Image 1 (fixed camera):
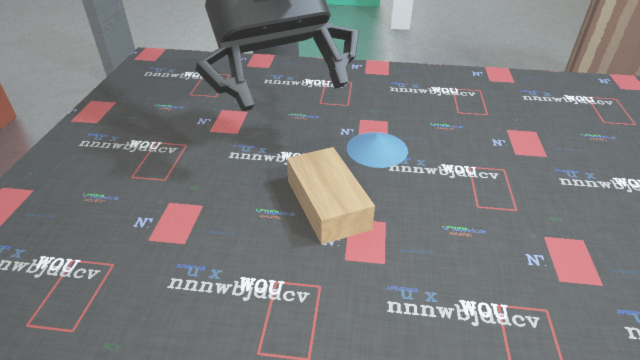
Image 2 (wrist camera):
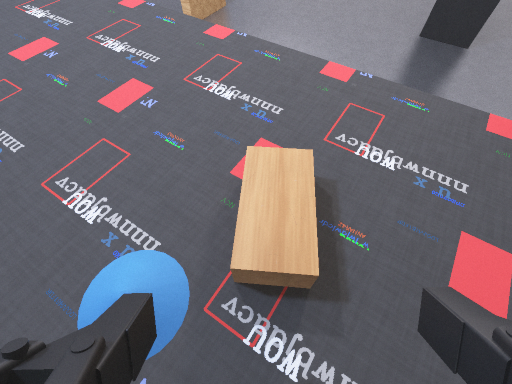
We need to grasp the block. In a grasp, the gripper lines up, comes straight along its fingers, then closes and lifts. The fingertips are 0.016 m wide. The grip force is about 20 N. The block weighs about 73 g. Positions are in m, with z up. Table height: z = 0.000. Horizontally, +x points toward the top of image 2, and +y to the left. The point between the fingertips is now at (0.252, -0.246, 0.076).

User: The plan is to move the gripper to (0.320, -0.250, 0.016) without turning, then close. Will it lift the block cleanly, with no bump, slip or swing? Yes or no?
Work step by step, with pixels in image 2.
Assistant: Open fingertips: (212, 215) and (341, 213)
Their height above the table: 0.016 m
Way in: clear.
The fingers overlap it by 0.026 m from their tips.
Width at the pads: 0.049 m
Once gripped, the pads press on it head-on.
Weight: about 73 g
Center of mass: (276, 211)
The pads can hold that.
Answer: Yes
